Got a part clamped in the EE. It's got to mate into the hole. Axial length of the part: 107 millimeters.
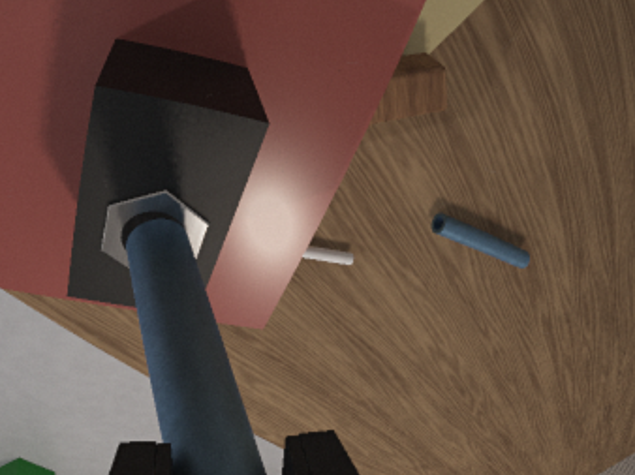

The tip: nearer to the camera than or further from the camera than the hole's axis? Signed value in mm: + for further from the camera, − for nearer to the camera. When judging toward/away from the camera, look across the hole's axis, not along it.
-0.2
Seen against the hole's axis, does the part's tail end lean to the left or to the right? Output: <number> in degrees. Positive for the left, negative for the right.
-10.5
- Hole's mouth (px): (153, 238)
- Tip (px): (157, 244)
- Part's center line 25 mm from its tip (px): (176, 319)
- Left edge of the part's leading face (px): (126, 246)
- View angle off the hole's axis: 39.1 degrees
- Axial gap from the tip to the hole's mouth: 2.6 mm
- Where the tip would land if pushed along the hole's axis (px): (157, 237)
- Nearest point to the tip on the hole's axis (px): (153, 244)
